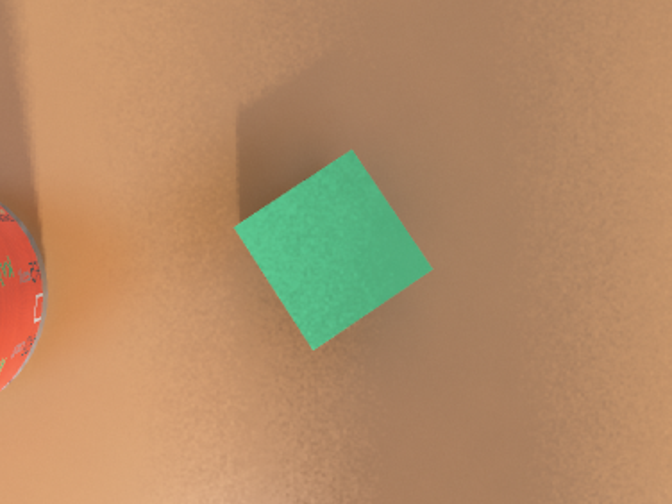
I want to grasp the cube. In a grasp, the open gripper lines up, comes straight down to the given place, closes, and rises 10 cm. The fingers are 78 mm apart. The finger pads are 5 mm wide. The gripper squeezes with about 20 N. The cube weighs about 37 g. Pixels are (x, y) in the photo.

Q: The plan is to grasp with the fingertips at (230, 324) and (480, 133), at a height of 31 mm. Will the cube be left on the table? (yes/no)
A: no
